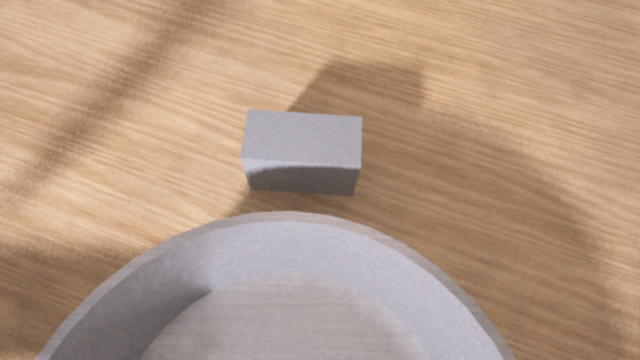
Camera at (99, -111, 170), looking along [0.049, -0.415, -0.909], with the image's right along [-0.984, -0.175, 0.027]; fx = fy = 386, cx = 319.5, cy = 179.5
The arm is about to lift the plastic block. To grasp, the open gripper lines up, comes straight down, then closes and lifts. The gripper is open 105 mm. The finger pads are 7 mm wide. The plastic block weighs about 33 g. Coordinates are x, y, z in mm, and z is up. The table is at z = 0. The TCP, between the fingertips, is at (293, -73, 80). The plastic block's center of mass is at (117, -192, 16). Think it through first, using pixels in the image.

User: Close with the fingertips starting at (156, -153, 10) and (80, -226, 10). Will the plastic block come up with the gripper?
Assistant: Open fingertips: (196, 225) and (388, 113)
Their height above the table: 10 mm
Way in: clear.
The fingers overlap it by 22 mm from their tips.
Width at the pads: 43 mm
Once gripped, the pads press on it about 15° from head-on.
Weight: about 33 g
Center of mass: (303, 155), 1 mm horizontally from the middle of where it's gripped
The pads can hold that.
Answer: Yes.
